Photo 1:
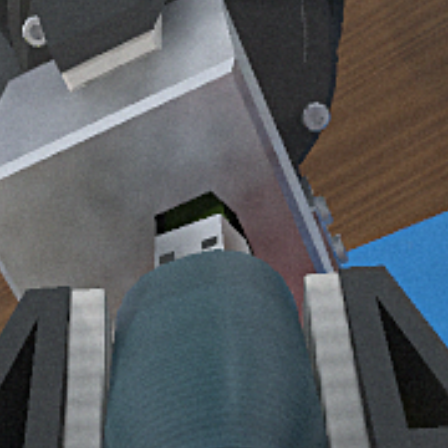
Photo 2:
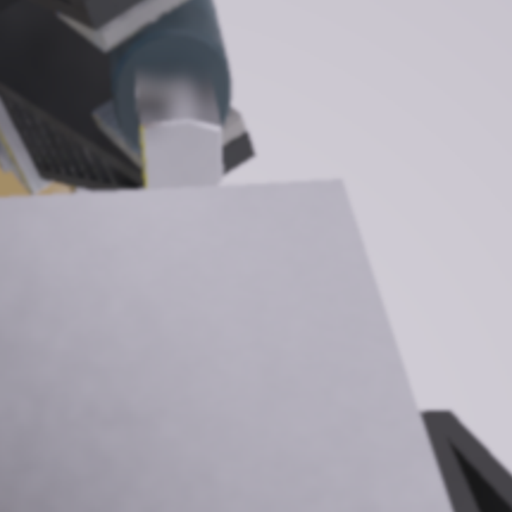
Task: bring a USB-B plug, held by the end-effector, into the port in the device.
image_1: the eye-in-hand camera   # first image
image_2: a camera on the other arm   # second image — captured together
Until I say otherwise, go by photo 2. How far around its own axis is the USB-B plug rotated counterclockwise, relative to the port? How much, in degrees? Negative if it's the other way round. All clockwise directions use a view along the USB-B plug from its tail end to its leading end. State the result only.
-4

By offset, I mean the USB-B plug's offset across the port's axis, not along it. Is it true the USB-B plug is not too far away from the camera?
Yes

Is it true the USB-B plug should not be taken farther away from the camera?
No

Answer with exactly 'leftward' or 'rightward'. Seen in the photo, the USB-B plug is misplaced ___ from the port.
rightward

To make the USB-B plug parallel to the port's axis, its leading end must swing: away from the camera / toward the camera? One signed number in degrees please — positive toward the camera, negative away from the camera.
0

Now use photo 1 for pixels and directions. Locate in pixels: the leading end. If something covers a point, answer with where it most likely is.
(202, 262)

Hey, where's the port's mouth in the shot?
(199, 238)

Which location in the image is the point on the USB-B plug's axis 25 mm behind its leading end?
(212, 417)

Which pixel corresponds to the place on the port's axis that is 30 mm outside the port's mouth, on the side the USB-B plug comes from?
(210, 384)

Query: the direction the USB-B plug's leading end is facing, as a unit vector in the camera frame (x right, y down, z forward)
[0.00, -0.50, 0.87]

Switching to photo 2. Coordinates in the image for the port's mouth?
(150, 291)

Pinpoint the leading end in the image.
(182, 161)

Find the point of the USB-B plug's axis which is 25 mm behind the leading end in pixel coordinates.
(163, 40)

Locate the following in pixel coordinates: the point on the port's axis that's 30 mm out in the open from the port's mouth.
(132, 110)

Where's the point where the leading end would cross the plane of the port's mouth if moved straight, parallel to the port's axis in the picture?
(199, 272)

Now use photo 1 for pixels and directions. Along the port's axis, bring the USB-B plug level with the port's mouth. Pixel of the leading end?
(197, 195)
